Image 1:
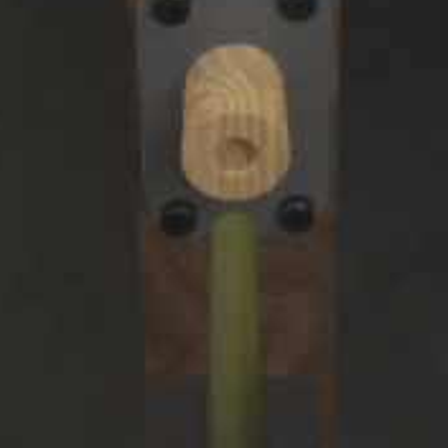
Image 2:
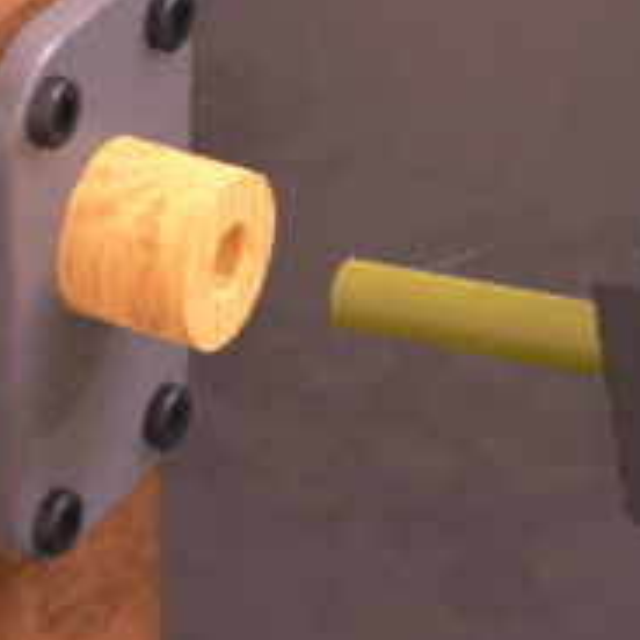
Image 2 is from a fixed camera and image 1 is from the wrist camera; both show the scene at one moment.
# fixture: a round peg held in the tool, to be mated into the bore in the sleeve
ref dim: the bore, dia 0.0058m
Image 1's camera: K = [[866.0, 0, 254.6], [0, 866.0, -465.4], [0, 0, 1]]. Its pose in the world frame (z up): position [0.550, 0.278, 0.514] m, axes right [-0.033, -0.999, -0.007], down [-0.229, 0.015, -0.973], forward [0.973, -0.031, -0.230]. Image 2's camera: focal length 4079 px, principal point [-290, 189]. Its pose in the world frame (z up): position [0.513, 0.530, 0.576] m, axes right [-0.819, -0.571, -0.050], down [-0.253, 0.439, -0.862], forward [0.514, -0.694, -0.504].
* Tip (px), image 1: [233, 232]
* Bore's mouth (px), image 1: [235, 157]
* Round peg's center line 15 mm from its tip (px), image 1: [234, 356]
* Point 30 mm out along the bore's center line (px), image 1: [238, 420]
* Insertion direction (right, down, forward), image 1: [-0.03, -0.23, 0.97]
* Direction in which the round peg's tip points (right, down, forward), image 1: [-0.03, -0.12, 0.99]
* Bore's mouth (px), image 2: [230, 262]
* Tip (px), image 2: [346, 294]
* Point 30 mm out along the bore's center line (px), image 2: [572, 363]
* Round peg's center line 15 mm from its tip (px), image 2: [519, 326]
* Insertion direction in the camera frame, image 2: [-0.82, -0.25, 0.51]
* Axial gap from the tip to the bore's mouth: 10.7 mm
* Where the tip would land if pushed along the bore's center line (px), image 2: [227, 258]
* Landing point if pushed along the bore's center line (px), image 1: [232, 154]

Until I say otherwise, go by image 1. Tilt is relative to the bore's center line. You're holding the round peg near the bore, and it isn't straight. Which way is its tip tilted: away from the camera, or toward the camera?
away

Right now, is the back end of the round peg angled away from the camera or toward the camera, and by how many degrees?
Toward the camera, 7 degrees

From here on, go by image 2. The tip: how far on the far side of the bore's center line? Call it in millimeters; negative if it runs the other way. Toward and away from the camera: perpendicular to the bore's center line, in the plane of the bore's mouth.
-0.7

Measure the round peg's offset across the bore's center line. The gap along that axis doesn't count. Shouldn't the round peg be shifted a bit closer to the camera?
No
